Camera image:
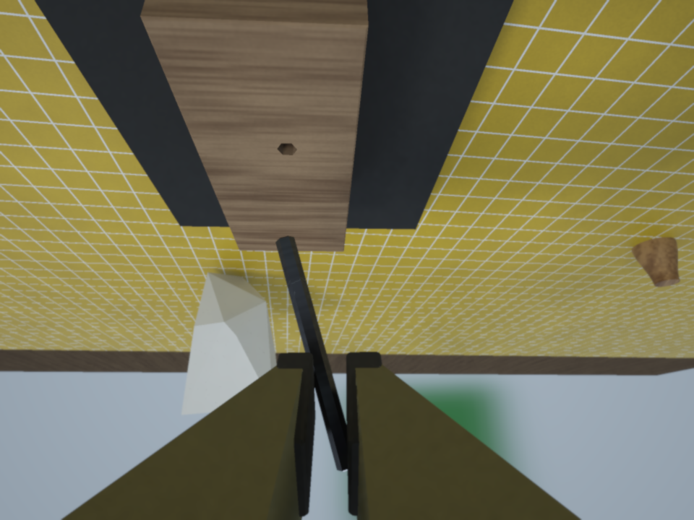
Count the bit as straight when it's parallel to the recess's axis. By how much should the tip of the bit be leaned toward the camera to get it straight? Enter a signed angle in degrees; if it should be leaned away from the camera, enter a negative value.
-11°
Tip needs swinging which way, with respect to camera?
Away from the camera.
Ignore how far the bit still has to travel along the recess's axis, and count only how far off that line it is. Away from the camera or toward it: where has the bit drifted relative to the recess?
Away from it
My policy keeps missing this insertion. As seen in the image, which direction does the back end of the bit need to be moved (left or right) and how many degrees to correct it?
Left, 18 degrees
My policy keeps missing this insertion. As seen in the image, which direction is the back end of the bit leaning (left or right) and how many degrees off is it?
Right, 18 degrees
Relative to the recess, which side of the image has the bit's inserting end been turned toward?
Left
